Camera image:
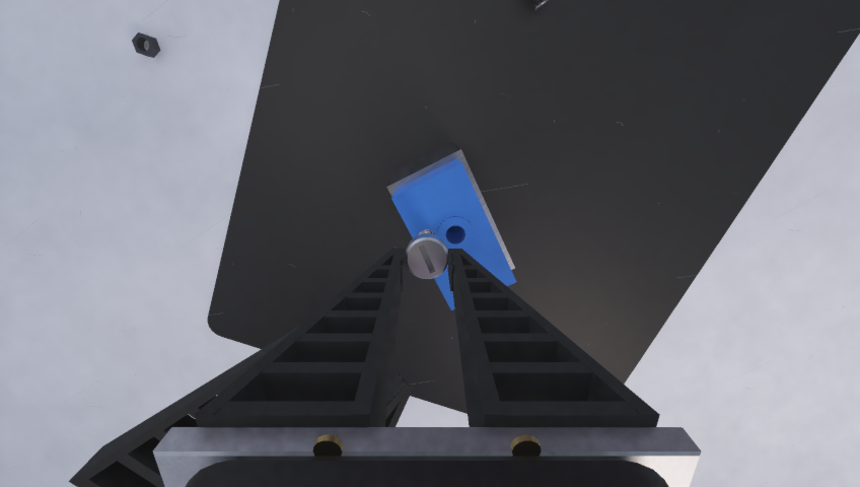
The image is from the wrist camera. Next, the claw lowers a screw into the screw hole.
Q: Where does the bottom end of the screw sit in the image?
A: (426, 238)
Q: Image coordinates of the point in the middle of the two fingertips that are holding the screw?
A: (427, 260)
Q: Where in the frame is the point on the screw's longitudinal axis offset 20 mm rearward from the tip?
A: (426, 248)
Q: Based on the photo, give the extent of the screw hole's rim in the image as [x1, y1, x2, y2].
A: [445, 225, 465, 244]
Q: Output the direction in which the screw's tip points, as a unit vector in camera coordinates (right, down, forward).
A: [0.00, -0.24, 0.97]
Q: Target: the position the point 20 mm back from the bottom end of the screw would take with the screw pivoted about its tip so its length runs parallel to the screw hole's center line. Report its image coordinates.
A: (426, 251)
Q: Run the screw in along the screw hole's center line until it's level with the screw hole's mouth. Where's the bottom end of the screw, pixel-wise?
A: (426, 237)
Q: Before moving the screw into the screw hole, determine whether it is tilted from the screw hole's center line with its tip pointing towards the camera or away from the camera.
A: Away
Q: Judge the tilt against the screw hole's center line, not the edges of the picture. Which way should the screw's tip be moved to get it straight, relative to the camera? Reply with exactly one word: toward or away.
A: toward
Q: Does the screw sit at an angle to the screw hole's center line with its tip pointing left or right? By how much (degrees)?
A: 1° left
